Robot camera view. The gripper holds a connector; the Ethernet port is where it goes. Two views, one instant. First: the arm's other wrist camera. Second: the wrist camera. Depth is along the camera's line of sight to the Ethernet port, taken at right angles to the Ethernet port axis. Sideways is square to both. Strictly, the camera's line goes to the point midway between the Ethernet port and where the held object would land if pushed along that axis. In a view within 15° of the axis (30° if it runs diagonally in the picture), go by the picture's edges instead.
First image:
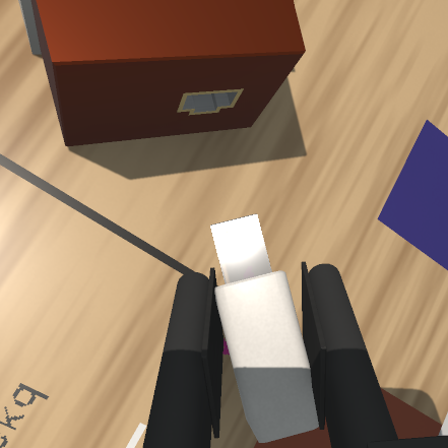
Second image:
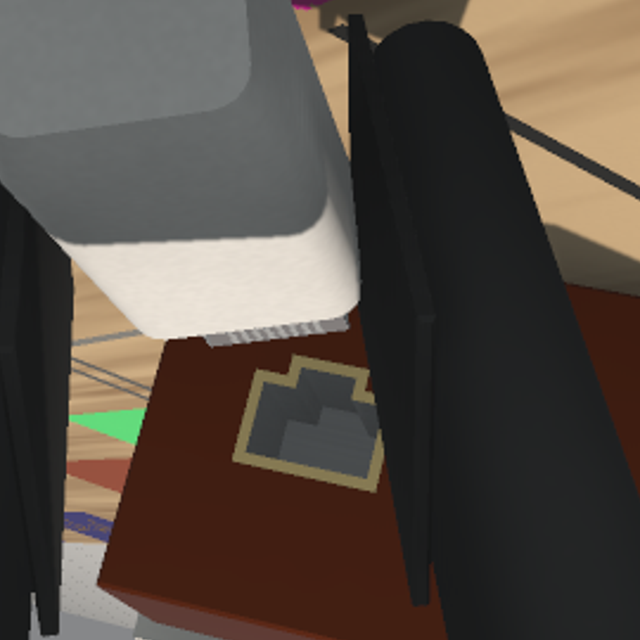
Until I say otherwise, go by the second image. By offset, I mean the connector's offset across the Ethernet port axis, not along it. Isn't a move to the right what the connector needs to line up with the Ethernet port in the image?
No

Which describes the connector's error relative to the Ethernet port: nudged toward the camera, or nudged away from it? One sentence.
It's nudged away from the camera.

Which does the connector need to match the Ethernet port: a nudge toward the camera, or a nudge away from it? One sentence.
It needs a nudge toward the camera.

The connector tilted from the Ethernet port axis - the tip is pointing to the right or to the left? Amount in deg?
Right, 1 degree

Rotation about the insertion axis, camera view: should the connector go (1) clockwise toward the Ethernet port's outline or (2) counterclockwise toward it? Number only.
1

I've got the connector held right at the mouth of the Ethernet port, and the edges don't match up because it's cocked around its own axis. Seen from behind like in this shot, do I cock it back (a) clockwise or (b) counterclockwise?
a

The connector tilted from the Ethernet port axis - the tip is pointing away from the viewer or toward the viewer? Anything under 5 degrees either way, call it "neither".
neither

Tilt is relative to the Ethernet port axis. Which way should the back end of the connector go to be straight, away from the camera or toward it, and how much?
Away from the camera, 2 degrees.
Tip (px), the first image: [234, 221]
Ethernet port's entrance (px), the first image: [209, 100]
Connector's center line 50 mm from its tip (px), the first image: [285, 418]
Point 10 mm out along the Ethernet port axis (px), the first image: [220, 141]
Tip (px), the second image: [277, 300]
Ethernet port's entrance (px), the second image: [314, 429]
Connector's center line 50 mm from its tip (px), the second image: [125, 51]
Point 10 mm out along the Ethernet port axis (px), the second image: [298, 402]
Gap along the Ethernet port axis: 28.7 mm
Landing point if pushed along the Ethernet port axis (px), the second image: [325, 393]
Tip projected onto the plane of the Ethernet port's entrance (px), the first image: [205, 107]

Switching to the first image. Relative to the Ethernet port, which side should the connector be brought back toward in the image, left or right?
Right

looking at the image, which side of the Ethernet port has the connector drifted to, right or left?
left
